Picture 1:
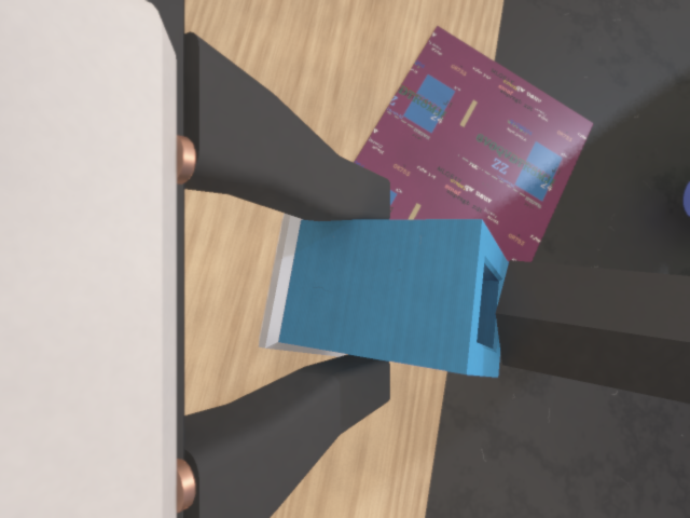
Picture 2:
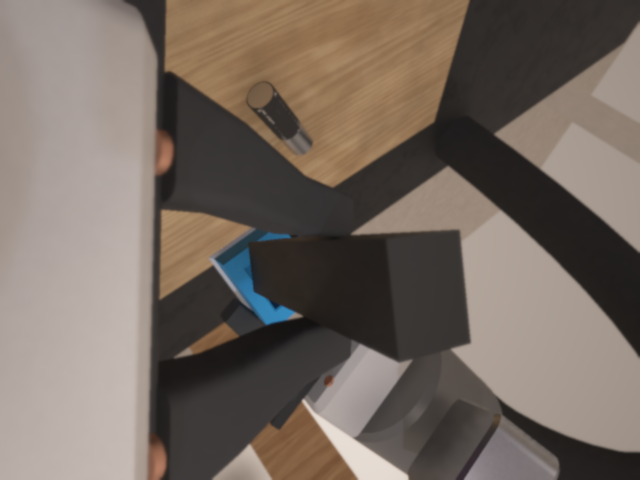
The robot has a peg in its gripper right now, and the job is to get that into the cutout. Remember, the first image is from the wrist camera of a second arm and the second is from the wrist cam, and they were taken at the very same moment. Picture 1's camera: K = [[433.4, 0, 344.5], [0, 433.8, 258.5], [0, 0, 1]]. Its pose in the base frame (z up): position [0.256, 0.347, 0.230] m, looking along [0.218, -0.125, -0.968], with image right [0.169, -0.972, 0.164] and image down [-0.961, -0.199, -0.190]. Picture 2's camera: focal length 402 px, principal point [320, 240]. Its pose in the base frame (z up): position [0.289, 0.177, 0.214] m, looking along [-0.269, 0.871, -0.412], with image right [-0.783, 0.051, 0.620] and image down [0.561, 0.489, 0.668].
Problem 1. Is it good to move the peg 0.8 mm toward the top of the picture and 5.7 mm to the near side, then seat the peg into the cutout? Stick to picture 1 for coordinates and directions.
No. Tilt the peg's rear end 3 degrees toward the top of the picture, pivoting on its tip. Twist it 29 degrees counterclockwise, as seen from its rear end. Then make that move, and guide it straight in.

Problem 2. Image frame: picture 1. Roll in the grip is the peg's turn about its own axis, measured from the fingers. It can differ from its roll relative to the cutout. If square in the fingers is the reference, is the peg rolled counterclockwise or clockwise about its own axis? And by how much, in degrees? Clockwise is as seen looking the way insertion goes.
8 degrees counterclockwise
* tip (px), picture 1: [505, 313]
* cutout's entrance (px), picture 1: [491, 308]
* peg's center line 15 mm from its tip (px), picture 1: [593, 326]
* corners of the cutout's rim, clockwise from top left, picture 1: [485, 259], [502, 281], [496, 349], [477, 341]
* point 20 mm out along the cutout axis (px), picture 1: [616, 320]
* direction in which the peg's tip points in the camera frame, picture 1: [-0.86, -0.09, 0.50]
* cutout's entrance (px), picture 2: [276, 277]
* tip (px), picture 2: [268, 264]
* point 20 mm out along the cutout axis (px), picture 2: [291, 284]
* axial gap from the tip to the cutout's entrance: 1.8 mm
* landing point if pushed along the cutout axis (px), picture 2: [267, 264]
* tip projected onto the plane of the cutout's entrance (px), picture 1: [496, 312]

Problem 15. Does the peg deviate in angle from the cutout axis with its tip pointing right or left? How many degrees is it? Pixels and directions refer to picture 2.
3 degrees left
